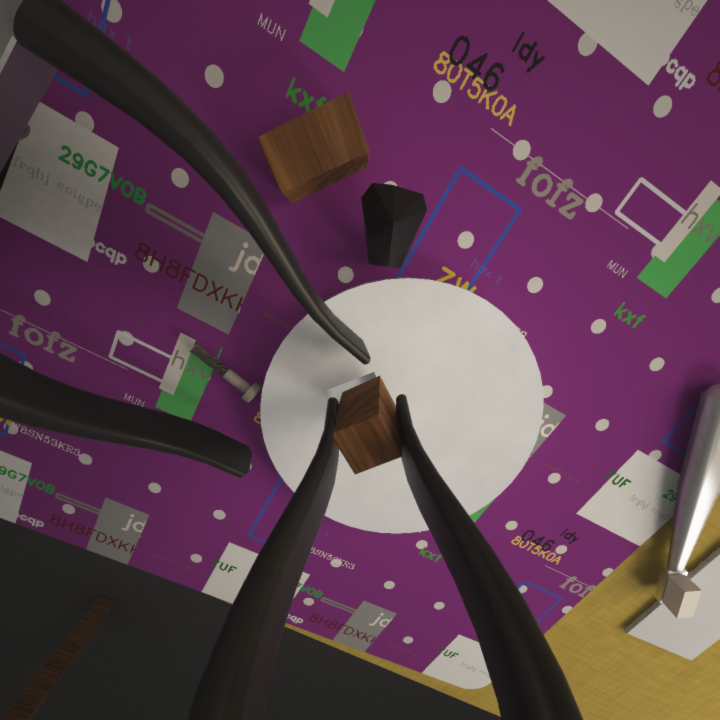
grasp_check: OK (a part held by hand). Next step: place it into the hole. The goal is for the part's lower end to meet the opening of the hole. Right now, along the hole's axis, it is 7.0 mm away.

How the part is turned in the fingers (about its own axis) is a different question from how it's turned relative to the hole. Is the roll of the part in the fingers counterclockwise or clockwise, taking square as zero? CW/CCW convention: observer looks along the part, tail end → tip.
counterclockwise
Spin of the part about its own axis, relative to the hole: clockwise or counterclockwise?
counterclockwise
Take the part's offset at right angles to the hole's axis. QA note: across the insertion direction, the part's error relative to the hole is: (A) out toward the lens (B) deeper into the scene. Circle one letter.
A
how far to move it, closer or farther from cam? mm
farther, 4.6 mm
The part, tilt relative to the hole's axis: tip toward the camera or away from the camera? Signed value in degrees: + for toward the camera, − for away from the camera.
+2
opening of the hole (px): (359, 403)
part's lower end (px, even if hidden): (370, 400)
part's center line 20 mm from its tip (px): (368, 425)
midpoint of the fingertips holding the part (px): (367, 410)
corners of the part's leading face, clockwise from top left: (343, 392), (379, 376), (396, 409), (361, 423)
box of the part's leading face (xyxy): [343, 376, 396, 423]
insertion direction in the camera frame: [-0.01, -0.31, 0.95]
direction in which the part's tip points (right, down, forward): [0.06, -0.34, 0.94]
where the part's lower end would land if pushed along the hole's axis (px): (370, 394)
